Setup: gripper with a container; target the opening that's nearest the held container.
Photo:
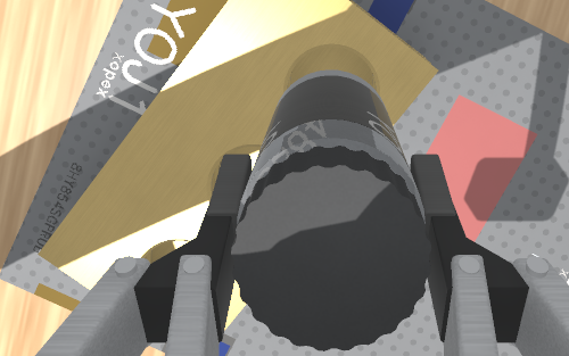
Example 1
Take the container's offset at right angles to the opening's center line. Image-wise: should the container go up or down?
Down
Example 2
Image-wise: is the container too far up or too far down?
Too far up
